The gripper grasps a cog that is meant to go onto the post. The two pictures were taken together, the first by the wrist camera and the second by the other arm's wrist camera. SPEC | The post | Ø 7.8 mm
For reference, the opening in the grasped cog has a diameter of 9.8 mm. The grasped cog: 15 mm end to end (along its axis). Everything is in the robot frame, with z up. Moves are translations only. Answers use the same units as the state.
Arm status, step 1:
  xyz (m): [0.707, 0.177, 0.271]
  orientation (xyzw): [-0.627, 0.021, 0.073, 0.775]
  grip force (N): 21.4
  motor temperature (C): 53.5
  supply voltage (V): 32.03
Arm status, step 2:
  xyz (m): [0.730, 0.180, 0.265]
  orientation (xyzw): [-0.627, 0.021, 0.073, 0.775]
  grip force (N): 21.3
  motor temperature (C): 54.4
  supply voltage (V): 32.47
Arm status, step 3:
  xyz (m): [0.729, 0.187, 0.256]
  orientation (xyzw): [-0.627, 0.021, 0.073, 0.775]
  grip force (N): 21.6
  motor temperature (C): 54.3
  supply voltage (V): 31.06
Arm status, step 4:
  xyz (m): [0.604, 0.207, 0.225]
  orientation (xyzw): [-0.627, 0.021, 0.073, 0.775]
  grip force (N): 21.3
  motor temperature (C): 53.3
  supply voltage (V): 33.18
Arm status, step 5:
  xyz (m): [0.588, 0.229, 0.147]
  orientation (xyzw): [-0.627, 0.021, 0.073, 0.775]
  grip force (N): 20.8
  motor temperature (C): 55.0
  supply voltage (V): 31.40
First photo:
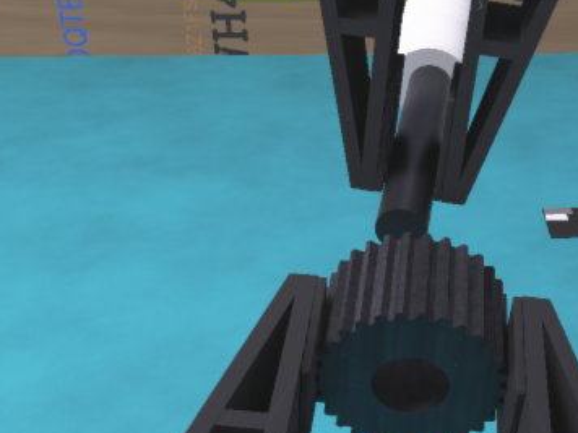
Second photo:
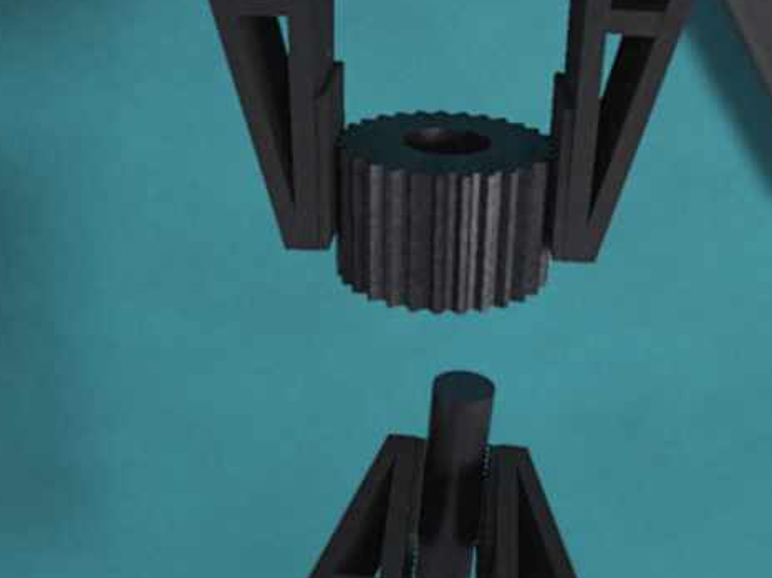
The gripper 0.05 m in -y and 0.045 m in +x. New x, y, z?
[0.633, 0.179, 0.147]

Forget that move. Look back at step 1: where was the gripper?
[0.707, 0.177, 0.271]
